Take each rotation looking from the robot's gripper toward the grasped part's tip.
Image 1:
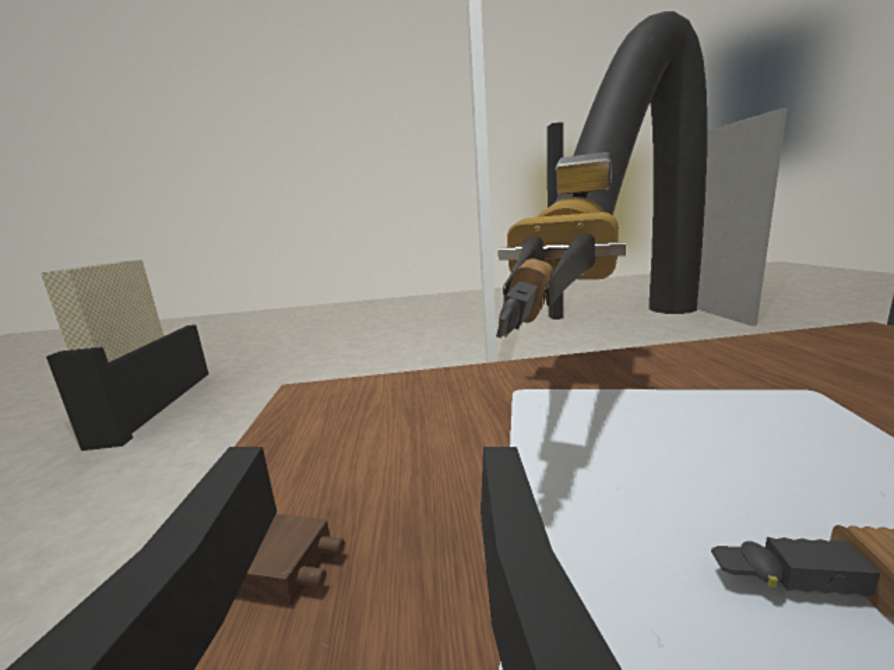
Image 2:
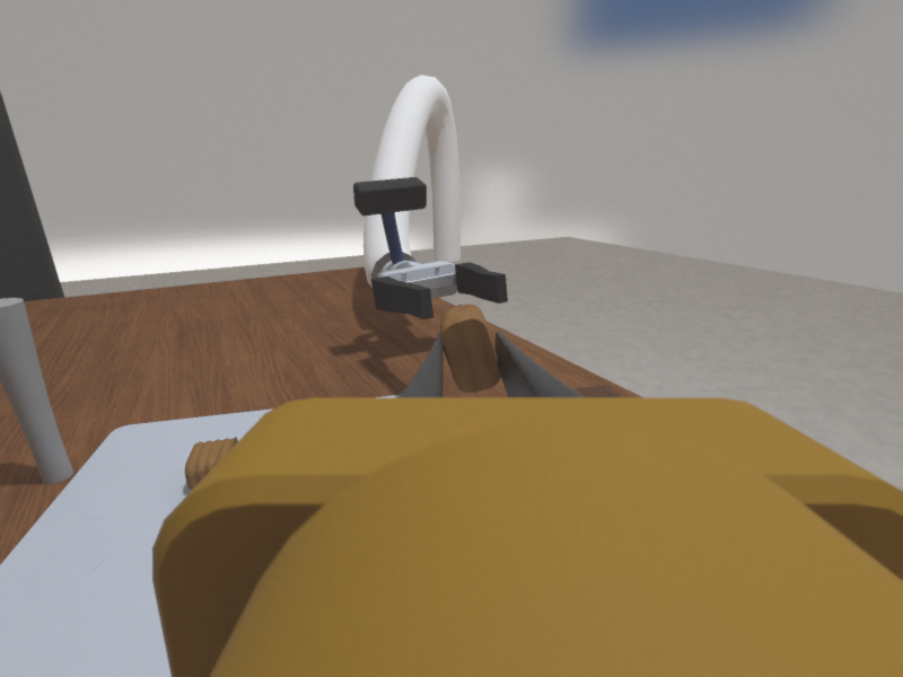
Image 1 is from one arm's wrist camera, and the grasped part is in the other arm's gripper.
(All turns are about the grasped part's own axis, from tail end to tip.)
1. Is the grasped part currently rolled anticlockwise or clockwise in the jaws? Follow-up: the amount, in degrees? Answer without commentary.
Anticlockwise, 18°
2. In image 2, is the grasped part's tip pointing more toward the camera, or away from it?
Away
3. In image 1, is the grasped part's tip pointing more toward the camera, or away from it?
Toward
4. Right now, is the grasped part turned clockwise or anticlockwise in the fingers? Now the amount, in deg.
Anticlockwise, 18°
